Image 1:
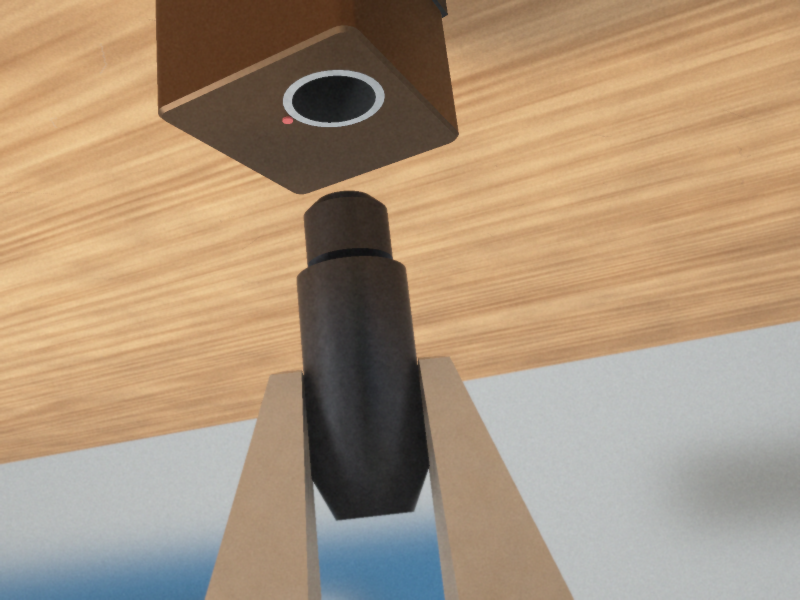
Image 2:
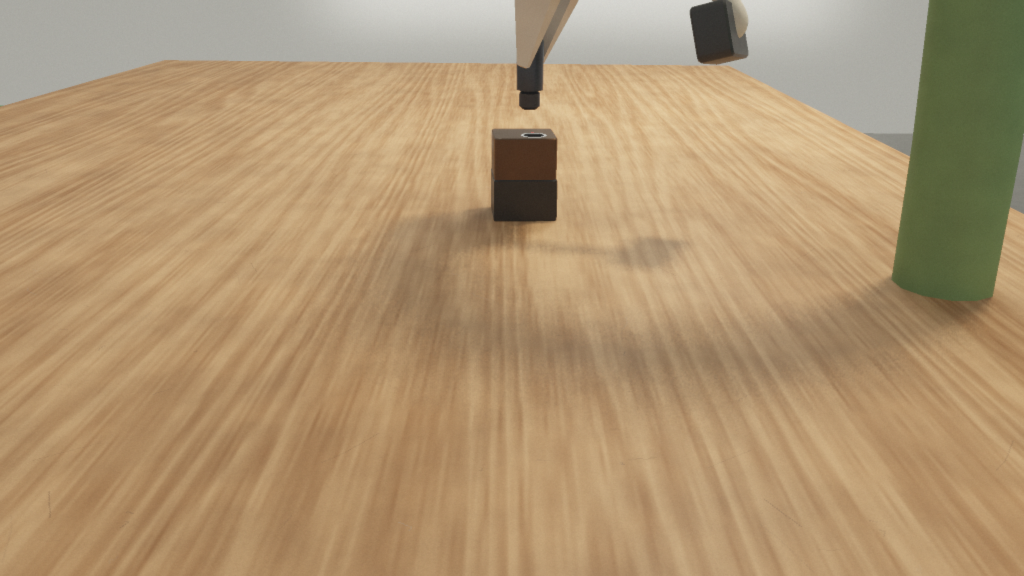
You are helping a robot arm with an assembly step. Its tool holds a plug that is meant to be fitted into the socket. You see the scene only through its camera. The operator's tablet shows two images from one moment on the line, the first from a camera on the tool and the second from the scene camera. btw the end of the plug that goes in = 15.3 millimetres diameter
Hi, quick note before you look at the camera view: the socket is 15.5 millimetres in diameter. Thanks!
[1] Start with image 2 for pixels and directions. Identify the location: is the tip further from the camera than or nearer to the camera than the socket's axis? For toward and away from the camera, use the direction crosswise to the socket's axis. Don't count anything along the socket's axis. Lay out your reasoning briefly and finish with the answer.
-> Image 2: tip at (529, 109), socket at (533, 135)
Image 1: tip at (344, 203), socket at (334, 100)
Let g be the gap along the axis, d the offset away from image 2's camera, and s the offset to the right in image 2
s ≈ -3.5 mm
In image 2 it looks 19.0 mm out along the axis: 0.98 g + 0.18 d = 19.0
In image 1 it looks 0.1 mm across the axis (right is positive): -0.91 d - 0.41 s = 0.1
Solving: g = 19.1 mm, d = 1.5 mm
Answer: Further
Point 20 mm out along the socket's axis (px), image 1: (343, 199)
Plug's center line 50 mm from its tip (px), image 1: (372, 483)
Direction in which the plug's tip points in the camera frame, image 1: [-0.11, -0.96, 0.27]
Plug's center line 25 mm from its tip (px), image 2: (529, 74)
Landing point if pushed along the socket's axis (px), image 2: (529, 134)
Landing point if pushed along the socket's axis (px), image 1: (335, 111)
